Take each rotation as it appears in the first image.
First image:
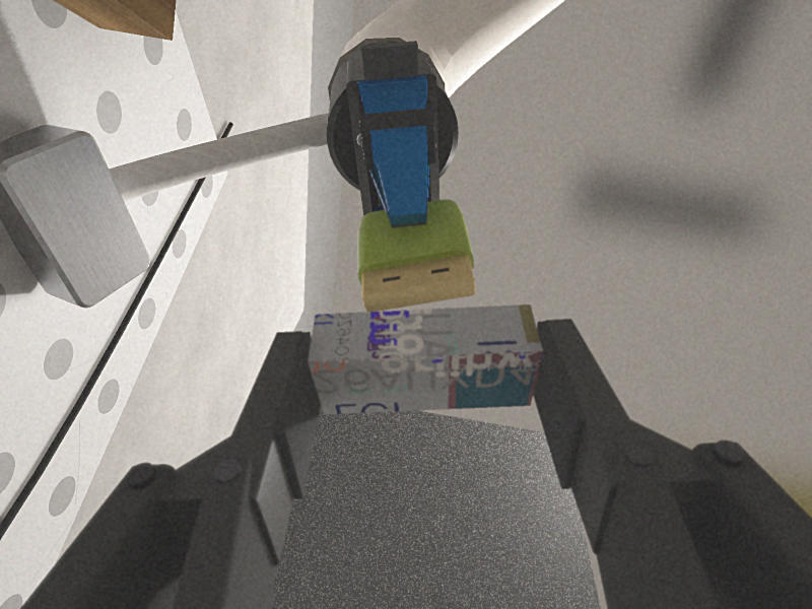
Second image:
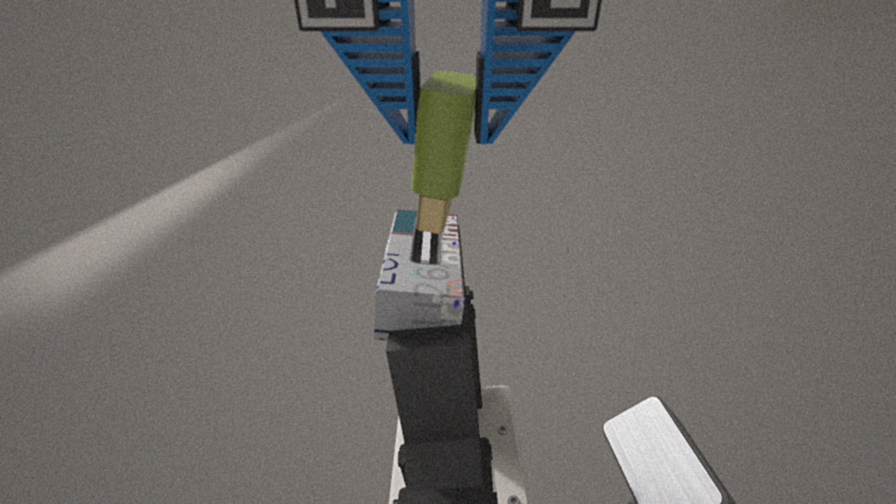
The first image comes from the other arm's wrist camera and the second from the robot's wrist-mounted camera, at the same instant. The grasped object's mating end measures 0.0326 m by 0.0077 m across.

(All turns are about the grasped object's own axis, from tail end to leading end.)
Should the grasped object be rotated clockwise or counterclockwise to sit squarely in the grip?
Clockwise
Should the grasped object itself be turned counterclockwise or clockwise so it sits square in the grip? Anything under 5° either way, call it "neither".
Clockwise
